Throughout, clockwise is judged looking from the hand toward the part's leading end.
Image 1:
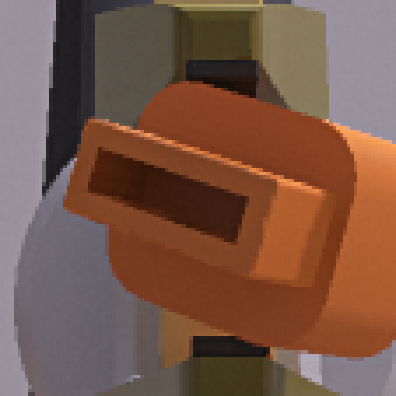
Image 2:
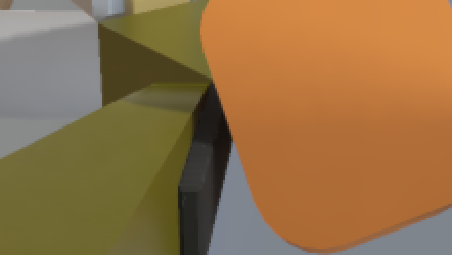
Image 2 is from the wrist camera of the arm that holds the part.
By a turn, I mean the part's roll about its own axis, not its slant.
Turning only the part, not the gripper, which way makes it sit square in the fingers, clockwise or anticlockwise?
Clockwise
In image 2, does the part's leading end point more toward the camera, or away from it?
Away
